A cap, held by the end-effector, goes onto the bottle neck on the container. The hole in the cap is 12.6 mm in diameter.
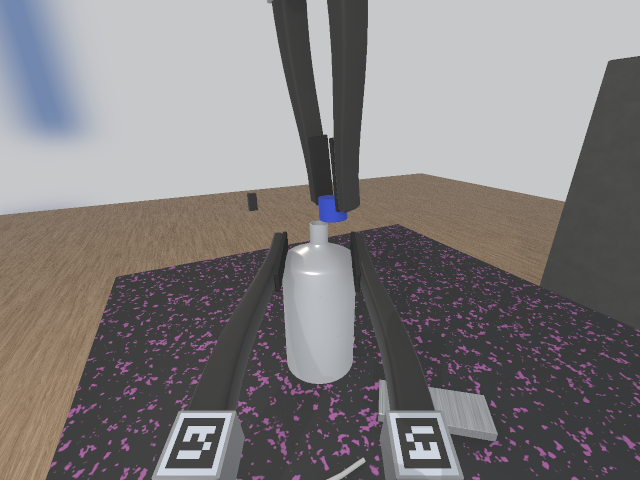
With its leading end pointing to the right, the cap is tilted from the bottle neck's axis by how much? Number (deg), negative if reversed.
2
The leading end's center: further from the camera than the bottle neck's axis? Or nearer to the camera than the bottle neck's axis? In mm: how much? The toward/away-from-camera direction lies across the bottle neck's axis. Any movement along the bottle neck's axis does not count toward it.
6.2 mm further
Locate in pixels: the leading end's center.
(333, 218)
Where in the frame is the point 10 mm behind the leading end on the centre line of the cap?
(332, 202)
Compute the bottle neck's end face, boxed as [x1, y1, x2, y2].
[309, 220, 327, 225]
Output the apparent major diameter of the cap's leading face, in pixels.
28
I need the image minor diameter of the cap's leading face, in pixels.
7
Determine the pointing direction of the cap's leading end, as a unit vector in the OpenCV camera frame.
[0.04, 0.95, 0.30]
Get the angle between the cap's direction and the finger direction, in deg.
8
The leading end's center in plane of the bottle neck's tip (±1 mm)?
yes
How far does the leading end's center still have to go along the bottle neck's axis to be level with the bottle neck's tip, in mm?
0.6 mm
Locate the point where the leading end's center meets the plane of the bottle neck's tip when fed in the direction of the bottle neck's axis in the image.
(333, 219)
